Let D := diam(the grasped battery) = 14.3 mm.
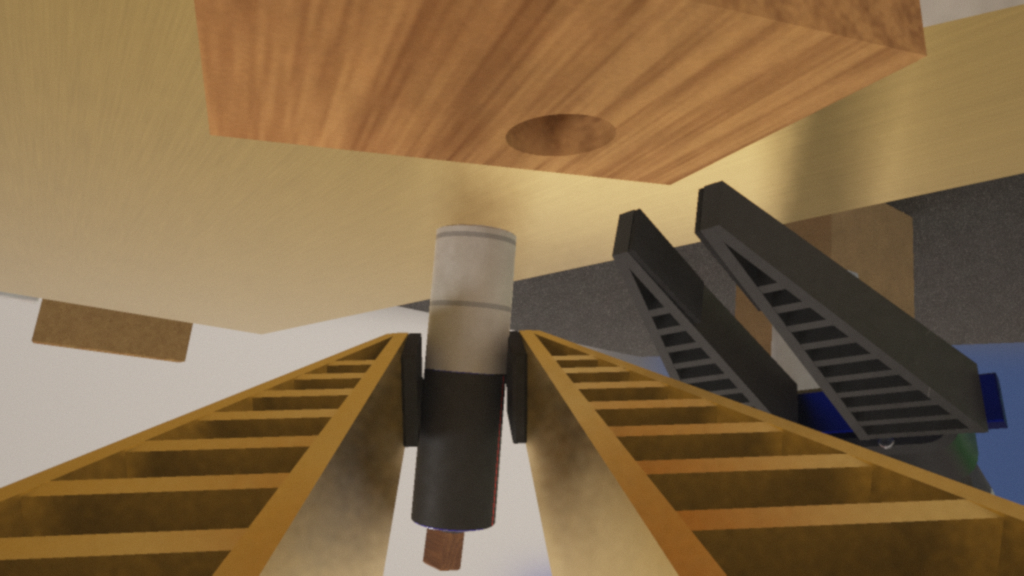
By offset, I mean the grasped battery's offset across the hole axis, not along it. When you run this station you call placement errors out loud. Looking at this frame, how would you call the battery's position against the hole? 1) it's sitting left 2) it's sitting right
1
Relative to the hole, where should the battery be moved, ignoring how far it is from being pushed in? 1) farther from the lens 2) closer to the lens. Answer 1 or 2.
2
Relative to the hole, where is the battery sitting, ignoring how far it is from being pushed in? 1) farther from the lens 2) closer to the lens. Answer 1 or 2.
1
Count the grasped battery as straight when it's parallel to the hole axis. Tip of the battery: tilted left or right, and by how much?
Right by 6°
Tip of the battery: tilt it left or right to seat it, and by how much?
Left by 6°
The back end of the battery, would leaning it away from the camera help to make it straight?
No
